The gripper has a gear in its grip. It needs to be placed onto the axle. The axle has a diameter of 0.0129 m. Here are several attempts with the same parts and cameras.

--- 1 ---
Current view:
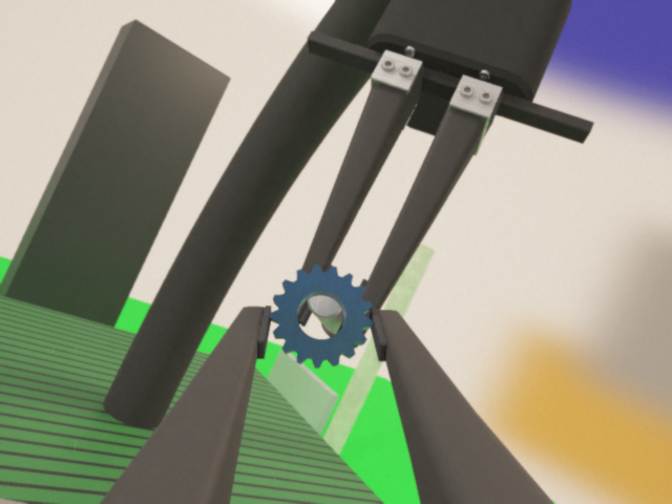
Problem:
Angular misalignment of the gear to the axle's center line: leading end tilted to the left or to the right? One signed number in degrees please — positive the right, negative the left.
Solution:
-8
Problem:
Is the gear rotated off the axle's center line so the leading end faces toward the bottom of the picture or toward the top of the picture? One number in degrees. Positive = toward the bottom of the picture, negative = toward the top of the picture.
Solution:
0
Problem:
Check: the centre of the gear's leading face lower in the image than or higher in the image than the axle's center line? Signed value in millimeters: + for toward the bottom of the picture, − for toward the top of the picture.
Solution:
+8.9
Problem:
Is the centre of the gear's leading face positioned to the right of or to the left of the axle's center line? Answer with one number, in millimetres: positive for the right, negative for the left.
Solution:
+0.5

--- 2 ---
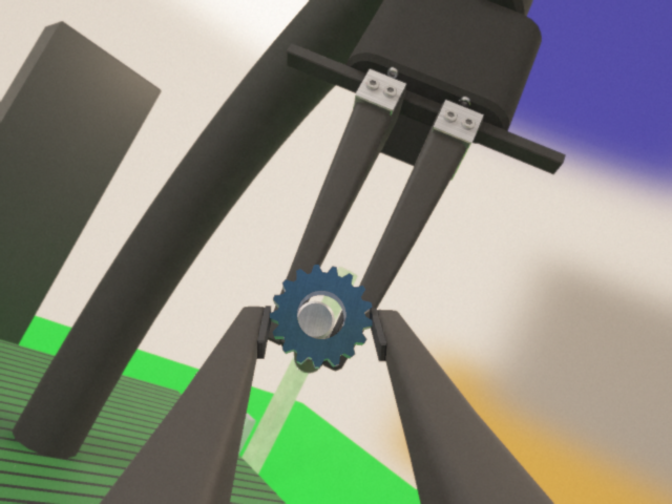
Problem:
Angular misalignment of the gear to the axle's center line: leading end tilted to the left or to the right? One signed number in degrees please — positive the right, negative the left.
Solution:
0
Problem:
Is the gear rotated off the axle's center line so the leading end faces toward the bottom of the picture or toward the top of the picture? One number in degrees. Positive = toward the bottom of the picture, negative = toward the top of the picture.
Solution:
-2
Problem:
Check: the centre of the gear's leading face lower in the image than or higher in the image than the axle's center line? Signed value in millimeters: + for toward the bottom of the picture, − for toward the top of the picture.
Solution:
+1.5
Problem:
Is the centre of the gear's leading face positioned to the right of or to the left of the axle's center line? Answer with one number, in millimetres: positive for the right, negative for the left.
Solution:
+1.3

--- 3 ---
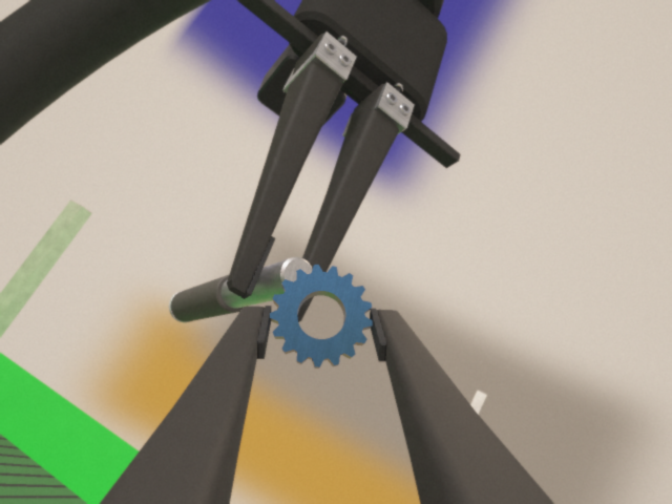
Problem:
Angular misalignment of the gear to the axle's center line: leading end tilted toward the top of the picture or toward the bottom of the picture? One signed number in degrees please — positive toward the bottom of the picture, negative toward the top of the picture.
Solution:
+10
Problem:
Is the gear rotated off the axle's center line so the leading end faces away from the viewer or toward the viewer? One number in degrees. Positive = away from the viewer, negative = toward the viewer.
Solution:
+28
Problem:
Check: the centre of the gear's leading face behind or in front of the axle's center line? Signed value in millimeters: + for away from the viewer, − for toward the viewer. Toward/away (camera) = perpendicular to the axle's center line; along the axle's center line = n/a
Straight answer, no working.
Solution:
-3.7
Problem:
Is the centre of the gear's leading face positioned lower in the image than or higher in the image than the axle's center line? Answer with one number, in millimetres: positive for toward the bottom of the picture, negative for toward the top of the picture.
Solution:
+14.8

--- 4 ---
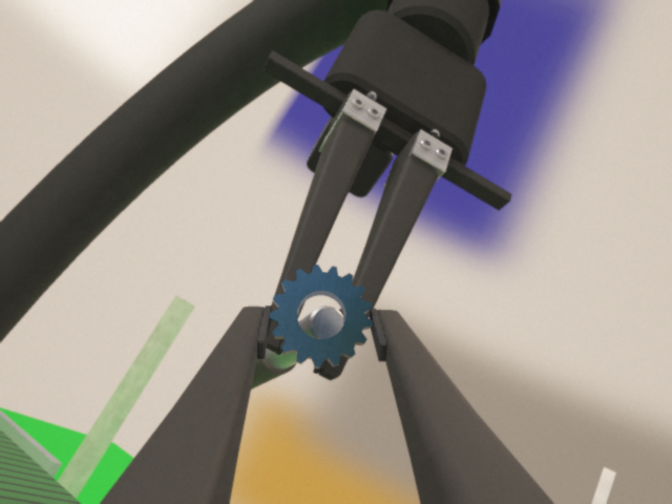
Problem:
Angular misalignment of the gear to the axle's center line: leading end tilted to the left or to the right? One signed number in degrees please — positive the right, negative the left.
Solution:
+18
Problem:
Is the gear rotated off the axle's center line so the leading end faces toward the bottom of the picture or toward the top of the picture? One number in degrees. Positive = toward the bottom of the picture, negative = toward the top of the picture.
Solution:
-6
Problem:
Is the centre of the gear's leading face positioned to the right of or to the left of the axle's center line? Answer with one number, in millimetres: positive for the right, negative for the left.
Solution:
-5.3

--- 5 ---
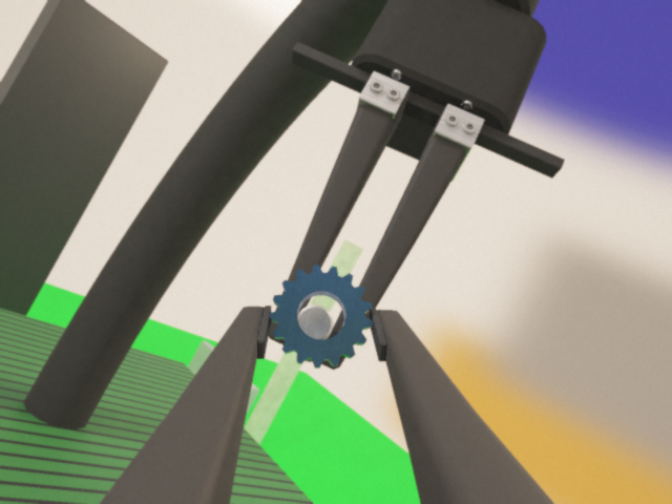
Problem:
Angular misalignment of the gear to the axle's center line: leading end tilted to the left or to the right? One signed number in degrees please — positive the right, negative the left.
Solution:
0
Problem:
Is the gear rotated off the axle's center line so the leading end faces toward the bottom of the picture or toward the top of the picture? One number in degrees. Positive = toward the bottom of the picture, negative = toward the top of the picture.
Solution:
0
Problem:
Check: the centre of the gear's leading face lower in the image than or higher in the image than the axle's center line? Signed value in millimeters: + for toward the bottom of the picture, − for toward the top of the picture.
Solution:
+0.8
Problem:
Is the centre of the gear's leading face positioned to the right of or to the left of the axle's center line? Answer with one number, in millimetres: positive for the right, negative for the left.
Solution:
+1.4

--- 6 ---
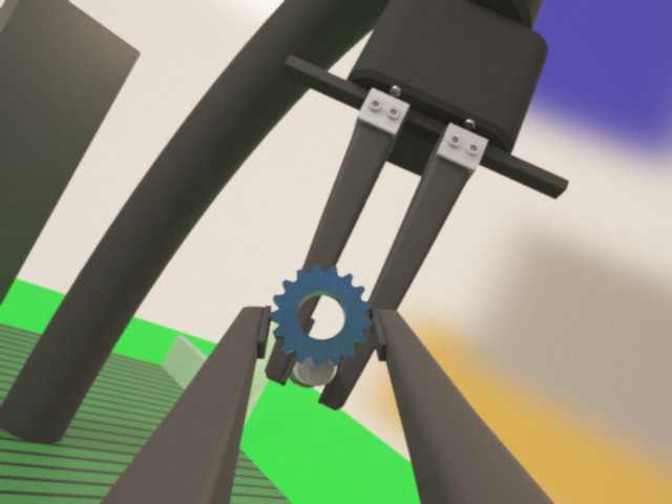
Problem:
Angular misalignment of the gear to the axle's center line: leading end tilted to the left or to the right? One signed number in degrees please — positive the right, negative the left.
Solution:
+2
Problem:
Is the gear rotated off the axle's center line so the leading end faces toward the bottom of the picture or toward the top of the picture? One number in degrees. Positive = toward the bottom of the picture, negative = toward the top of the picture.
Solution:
+2
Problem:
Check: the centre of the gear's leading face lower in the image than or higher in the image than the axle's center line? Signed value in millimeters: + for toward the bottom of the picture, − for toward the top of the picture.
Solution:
-14.1
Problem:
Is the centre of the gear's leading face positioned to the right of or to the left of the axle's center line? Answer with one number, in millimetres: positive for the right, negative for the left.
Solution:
+0.1

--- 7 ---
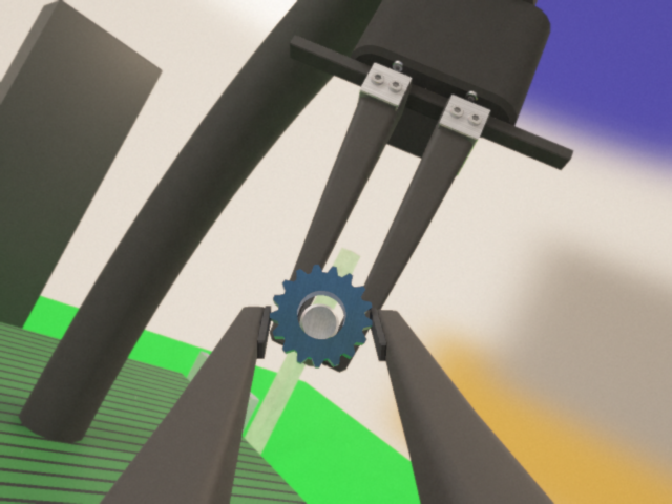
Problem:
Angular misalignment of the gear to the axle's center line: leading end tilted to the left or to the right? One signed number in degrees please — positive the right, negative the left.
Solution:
0
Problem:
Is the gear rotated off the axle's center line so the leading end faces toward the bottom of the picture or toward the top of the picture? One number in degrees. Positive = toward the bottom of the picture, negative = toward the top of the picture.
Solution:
0
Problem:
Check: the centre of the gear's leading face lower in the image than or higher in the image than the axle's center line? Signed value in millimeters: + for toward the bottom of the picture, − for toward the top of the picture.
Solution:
0.0
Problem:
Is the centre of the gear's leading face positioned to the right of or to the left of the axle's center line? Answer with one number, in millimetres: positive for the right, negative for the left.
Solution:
0.0

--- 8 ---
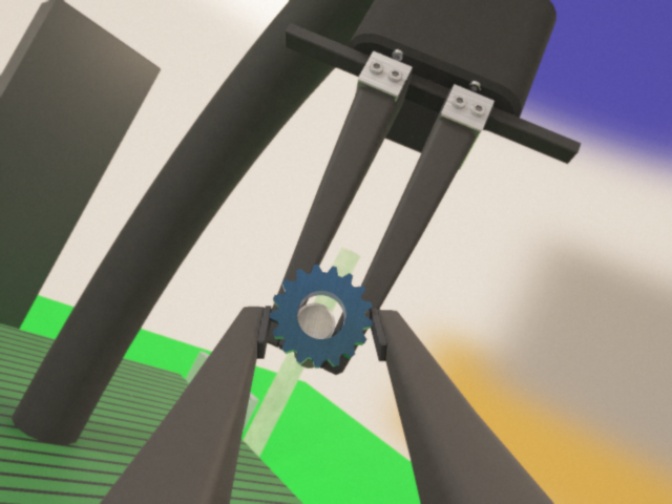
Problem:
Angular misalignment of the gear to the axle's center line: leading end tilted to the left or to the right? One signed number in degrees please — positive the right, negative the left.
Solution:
0
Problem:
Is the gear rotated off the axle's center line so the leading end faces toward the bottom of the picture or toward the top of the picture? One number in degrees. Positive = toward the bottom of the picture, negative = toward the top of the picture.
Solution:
0
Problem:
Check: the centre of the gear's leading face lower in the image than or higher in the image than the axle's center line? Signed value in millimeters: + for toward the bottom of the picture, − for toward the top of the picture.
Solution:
-1.3
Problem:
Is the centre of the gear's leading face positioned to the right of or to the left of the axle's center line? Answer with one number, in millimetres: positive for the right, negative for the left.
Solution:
+1.8
